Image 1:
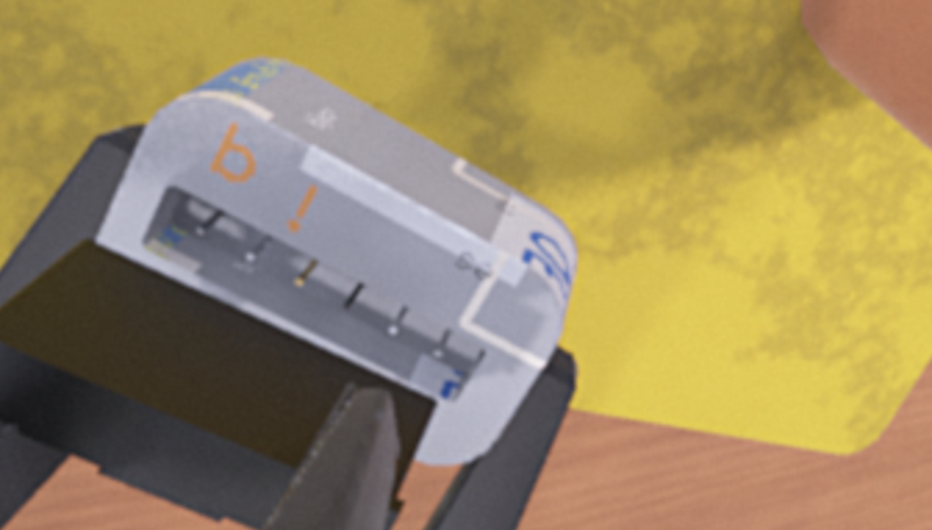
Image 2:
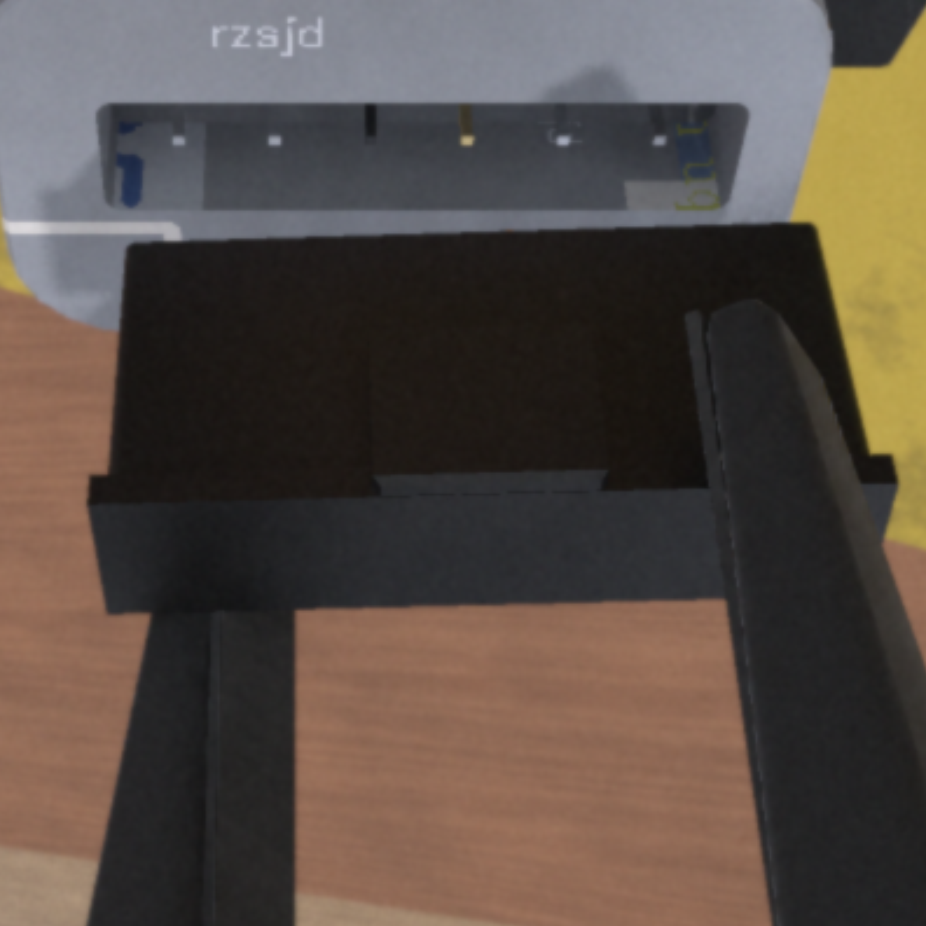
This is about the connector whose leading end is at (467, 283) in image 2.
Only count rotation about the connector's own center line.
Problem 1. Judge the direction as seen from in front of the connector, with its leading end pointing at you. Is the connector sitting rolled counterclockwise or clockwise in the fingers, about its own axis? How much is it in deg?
31° counterclockwise
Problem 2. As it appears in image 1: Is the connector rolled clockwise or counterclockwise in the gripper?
Clockwise
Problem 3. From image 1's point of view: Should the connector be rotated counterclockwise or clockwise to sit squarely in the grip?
Counterclockwise
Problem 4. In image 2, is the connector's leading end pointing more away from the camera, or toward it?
Away
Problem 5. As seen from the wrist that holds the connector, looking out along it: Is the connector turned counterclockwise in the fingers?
No
